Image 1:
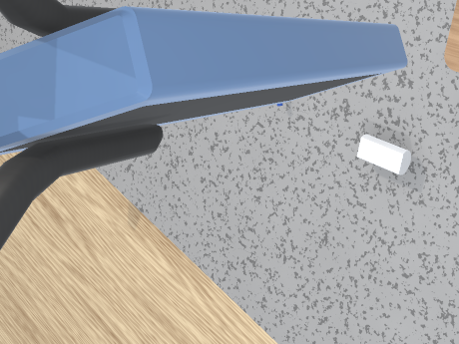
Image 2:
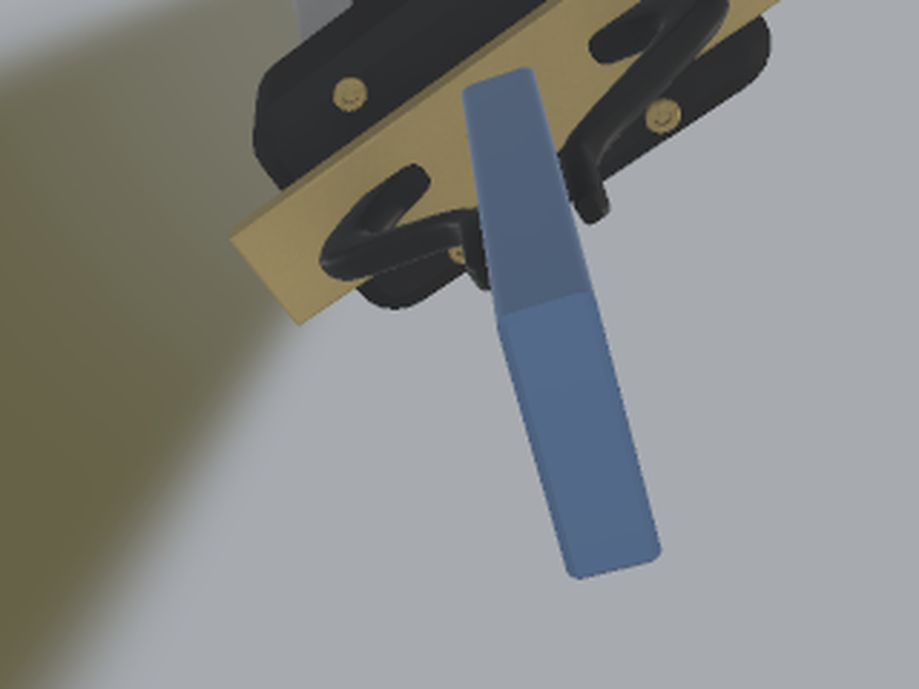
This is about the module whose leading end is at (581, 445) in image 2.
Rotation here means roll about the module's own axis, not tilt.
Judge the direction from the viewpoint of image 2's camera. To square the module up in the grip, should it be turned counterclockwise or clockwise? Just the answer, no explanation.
counterclockwise
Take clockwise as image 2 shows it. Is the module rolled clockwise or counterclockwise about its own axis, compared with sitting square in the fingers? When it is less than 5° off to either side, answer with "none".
clockwise
